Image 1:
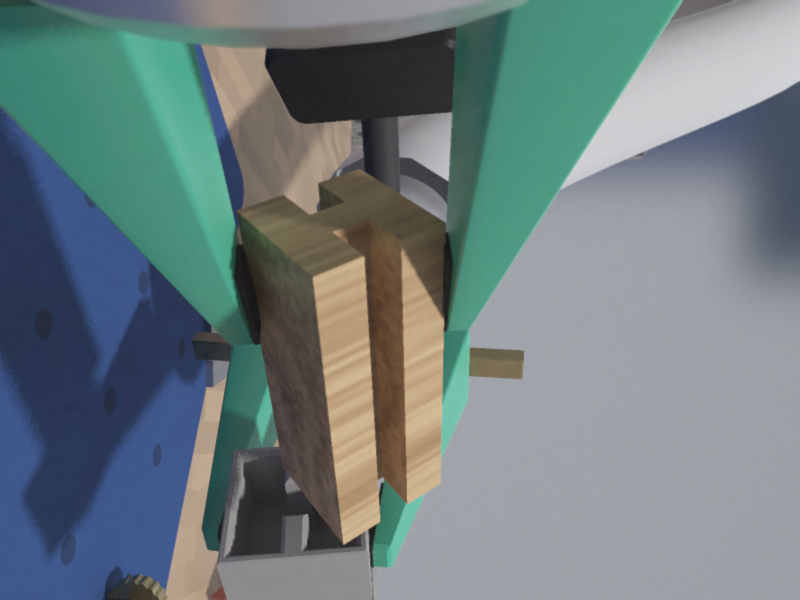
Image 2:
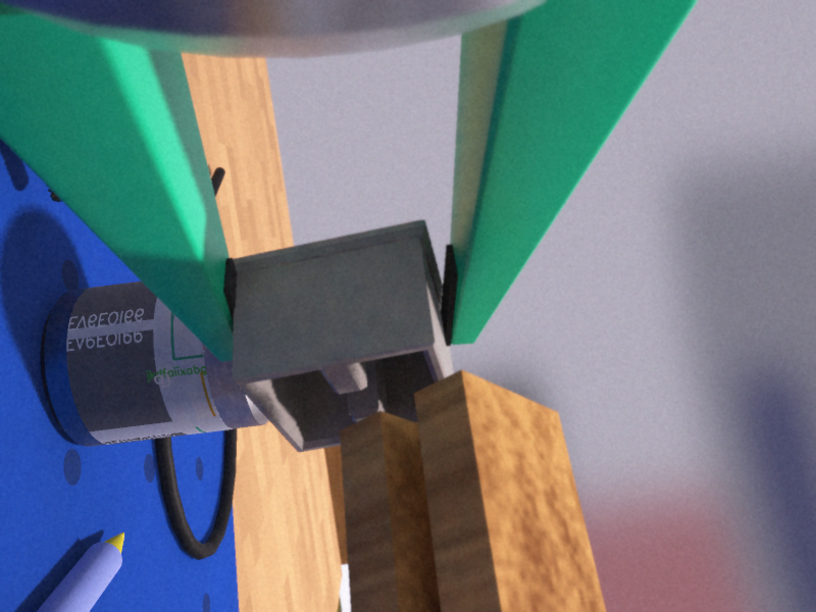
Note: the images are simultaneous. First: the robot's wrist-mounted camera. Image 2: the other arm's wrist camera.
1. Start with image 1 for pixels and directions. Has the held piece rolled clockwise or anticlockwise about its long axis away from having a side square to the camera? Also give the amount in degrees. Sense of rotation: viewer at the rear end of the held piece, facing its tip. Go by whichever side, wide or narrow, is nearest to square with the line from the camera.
anticlockwise, 30°
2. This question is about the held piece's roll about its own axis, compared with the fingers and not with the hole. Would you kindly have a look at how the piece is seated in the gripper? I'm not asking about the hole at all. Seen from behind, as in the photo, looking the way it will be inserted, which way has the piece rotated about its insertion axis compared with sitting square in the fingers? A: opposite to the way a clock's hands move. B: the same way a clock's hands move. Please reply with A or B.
A
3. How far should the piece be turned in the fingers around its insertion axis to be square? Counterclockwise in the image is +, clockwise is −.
-32°
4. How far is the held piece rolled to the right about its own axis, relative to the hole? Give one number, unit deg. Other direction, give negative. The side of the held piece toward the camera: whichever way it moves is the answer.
32
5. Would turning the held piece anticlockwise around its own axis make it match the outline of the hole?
no
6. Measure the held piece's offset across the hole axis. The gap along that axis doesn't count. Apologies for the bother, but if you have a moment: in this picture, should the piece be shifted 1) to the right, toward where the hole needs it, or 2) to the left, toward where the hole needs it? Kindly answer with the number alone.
2
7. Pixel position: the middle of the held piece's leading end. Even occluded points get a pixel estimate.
(360, 475)
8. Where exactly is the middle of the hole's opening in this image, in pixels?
(295, 496)
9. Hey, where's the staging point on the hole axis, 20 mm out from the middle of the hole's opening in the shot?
(285, 437)
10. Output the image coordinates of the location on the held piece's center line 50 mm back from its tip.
(346, 300)
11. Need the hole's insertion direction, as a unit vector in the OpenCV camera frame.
[0.02, 0.80, 0.60]
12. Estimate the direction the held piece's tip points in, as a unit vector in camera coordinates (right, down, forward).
[0.02, 0.80, 0.60]
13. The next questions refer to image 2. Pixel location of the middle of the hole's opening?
(357, 405)
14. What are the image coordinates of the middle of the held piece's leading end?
(450, 421)
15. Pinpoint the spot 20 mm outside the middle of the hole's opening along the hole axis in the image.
(366, 520)
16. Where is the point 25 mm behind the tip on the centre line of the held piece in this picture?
(473, 577)
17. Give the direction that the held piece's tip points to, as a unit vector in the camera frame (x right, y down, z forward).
[-0.11, -0.83, 0.54]
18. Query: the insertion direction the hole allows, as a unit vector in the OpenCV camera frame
[-0.11, -0.83, 0.54]
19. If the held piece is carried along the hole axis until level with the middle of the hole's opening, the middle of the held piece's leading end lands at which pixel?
(445, 389)
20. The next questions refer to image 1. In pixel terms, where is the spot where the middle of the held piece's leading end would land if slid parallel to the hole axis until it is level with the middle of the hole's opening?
(361, 491)
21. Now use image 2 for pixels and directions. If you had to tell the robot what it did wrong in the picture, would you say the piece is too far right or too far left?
I'd say it's too far right.
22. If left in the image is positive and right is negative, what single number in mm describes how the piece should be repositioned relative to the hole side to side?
+15 mm
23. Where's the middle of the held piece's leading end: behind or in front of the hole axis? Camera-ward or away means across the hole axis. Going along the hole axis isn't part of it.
in front
